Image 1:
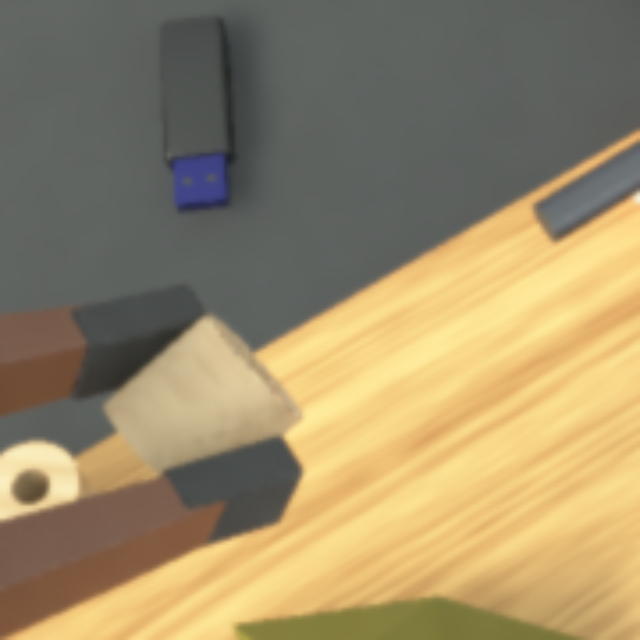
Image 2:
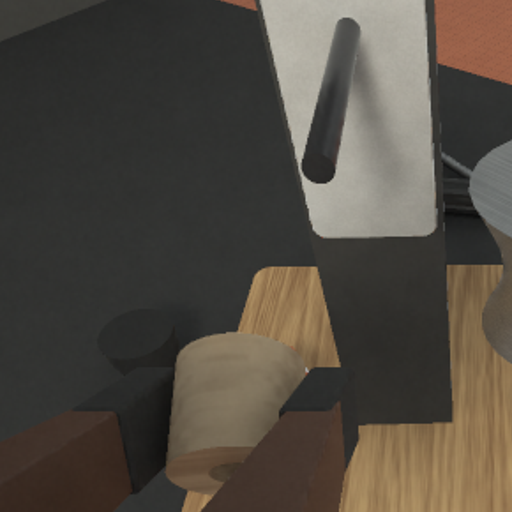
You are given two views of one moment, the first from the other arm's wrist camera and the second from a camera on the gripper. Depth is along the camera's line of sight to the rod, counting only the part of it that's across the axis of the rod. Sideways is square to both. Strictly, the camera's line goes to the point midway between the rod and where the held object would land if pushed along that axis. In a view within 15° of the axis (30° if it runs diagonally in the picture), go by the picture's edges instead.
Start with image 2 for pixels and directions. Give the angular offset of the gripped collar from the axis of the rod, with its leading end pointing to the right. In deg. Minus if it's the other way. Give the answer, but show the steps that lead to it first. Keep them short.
Leading end at [242, 366]
10 mm back along its center line: [240, 419]
If it were straight, that would be at [230, 413]
The difference has a component of 10.9 px to the right
At about 6.74 px/mm, that's 10.9 / 6.74 = 1.6 mm
Its tail end leans asin(1.6 / 10) = 9° that way, so its leading end points to the left
=> -9
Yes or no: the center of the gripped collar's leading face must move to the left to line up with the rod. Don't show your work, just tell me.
no
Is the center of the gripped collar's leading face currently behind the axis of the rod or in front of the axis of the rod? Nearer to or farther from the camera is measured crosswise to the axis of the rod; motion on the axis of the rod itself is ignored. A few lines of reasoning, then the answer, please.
Image 2: leading end at [242, 366], rod at [318, 169]
Image 1: leading end at [257, 366], rod at [544, 223]
Let g be the gap along the axis, d the offset away from image 2's camera, and s the offset to the right in image 2
s ≈ -4.7 mm
In image 2 it looks 33.7 mm out along the axis: 0.54 g + 0.84 d + 0.03 s = 33.7
In image 1 it looks 45.5 mm out along the axis: 0.98 g + 0.21 d - 0.01 s = 45.5
Solving: g = 43.8 mm, d = 12.1 mm
=> behind
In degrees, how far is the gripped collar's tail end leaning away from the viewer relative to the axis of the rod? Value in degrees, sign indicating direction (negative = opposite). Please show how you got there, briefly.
If it were straight, the gripped collar would be seen about 49° from end-on
It's seen about 59° from end-on
Its tail end leans 59 - 49 = 10° away from the viewer, so its leading end points toward the viewer
=> 10
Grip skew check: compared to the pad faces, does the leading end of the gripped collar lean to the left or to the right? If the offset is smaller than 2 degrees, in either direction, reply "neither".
left
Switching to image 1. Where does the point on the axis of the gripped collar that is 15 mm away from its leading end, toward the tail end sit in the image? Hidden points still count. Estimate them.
[176, 436]
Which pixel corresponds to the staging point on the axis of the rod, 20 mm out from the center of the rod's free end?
[425, 296]
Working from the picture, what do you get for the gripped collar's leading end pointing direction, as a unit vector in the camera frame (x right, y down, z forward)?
[0.74, -0.66, 0.08]
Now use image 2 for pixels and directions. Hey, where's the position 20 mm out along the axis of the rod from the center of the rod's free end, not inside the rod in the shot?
[304, 230]
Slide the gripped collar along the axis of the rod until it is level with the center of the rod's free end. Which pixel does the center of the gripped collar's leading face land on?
[283, 210]
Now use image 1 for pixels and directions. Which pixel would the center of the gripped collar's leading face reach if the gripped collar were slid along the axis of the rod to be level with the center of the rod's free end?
[515, 209]
